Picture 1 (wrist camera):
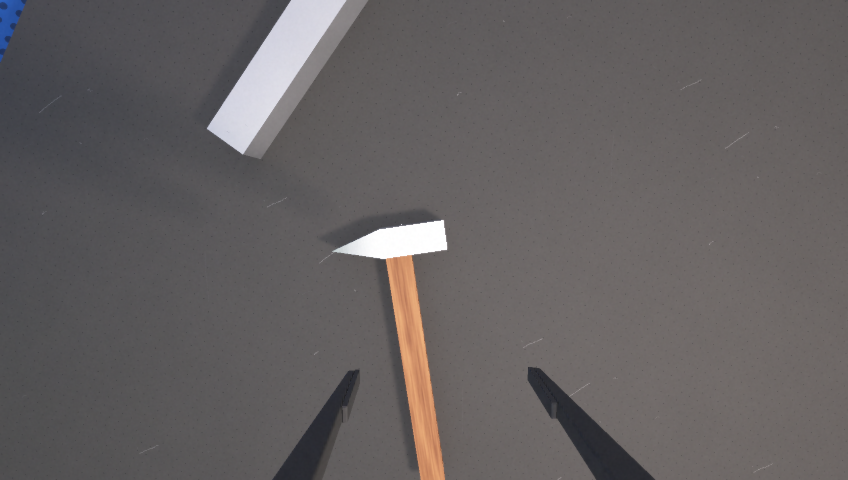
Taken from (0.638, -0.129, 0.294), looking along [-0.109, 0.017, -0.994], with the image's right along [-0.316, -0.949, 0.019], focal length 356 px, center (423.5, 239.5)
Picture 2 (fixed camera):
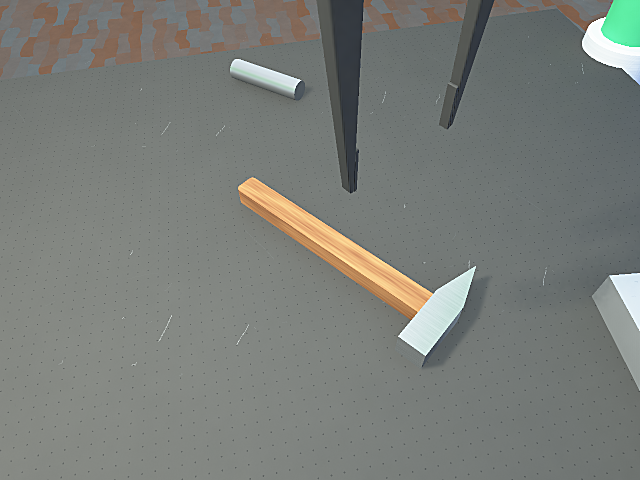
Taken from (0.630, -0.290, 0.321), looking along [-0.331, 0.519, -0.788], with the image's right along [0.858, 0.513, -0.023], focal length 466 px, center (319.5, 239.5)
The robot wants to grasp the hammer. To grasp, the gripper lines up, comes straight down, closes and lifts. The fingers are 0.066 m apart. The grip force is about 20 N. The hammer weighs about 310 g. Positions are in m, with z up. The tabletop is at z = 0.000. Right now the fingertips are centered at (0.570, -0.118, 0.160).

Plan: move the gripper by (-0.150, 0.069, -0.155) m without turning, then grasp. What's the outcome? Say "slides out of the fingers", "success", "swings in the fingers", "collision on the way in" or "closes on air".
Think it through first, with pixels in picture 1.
Open fingertips: (371, 468) and (446, 466)
Their height above the table: 0.005 m
Way in: clear.
The fingers overlap it by 0.012 m from their tips.
Width at the pads: 0.019 m
Once gripped, the pads press on it head-on.
Weight: about 310 g
Center of mass: (402, 257), 0.189 m horizontally from the middle of where it's gripped
That's more twist than the pads can resist.
Answer: swings in the fingers
